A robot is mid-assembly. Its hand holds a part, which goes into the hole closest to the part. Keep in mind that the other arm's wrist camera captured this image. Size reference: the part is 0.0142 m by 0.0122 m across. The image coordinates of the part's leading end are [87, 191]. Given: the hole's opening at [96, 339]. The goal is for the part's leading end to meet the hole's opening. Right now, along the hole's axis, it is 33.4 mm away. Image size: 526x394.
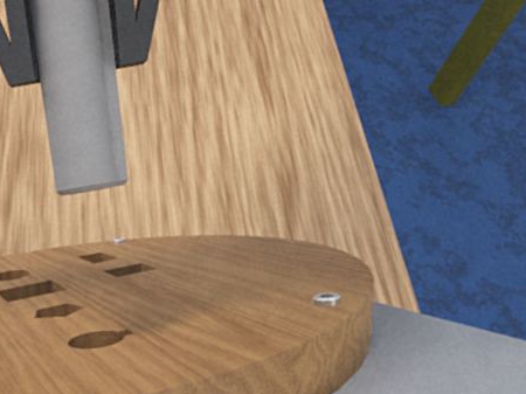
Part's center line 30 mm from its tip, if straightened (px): [66, 16]
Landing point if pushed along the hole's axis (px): [106, 351]
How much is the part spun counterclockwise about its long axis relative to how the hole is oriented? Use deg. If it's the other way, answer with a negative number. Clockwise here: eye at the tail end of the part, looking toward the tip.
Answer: -17
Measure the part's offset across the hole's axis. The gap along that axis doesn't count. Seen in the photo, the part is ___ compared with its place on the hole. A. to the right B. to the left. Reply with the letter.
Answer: A
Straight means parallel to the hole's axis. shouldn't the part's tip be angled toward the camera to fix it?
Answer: no
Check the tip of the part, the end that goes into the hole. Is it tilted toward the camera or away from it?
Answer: Toward the camera
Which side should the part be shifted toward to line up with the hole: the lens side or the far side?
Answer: the far side
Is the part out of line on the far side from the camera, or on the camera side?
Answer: On the camera side, 10.0 mm.
